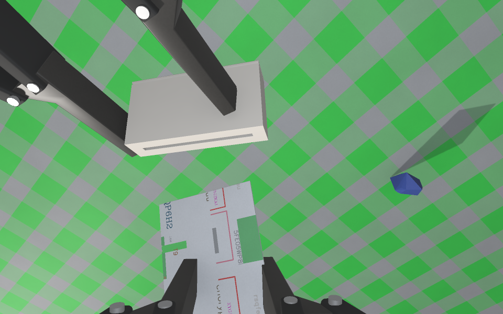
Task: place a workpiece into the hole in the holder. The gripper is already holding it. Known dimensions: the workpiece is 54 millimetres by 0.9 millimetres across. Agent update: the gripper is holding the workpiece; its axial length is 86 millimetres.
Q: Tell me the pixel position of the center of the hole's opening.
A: (196, 142)
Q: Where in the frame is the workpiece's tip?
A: (203, 193)
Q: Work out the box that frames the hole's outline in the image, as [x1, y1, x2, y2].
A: [142, 133, 253, 150]
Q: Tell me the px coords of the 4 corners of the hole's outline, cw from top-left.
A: (142, 148), (252, 133), (253, 136), (145, 150)
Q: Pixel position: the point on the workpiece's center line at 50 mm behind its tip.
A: (214, 293)
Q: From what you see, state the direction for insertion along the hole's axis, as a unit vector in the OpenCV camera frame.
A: [-0.05, -0.92, 0.40]
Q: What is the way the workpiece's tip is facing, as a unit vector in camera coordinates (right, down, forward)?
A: [-0.16, -0.91, 0.37]
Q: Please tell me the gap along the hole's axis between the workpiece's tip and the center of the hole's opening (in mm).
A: 18.8 mm
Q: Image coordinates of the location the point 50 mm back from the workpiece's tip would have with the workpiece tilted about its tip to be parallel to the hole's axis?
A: (201, 294)
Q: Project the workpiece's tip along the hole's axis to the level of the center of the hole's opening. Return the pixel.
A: (203, 160)
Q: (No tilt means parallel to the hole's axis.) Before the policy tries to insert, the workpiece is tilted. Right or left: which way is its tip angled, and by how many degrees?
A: Left, 7 degrees
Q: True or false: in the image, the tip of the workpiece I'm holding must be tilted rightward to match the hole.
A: True
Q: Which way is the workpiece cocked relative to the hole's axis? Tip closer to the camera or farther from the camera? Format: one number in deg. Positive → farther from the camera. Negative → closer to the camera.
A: 0
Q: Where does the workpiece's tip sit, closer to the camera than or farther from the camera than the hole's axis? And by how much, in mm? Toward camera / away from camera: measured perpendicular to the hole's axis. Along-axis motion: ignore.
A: Farther, 23.1 mm
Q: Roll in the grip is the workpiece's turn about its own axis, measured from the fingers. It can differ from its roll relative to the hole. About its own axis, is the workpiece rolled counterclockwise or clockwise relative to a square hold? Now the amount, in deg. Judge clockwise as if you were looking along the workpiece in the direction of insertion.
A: Counterclockwise, 23 deg
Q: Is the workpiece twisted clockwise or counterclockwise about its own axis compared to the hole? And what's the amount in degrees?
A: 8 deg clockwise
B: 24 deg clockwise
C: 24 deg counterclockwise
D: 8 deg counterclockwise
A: D
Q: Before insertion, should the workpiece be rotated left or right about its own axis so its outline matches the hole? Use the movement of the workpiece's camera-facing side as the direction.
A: Right
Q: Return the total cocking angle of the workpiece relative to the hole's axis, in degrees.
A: 7 deg
